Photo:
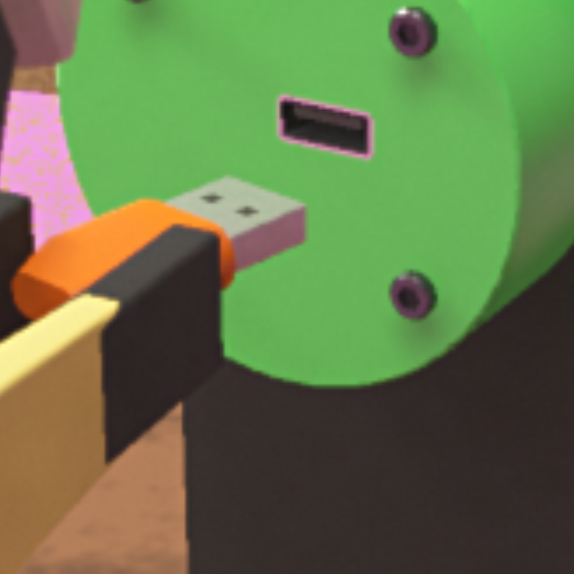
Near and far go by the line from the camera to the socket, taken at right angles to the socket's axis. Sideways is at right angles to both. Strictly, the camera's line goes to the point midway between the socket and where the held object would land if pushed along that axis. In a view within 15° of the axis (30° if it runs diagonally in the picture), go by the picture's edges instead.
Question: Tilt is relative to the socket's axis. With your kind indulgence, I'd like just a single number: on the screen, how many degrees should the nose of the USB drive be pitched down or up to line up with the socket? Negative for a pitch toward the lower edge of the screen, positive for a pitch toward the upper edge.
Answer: +7°
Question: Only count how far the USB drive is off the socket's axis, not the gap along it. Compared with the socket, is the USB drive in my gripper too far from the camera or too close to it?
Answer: It's too close to the camera.
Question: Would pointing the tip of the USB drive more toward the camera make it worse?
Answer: Yes
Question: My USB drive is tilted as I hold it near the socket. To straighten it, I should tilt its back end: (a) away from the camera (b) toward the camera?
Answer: b
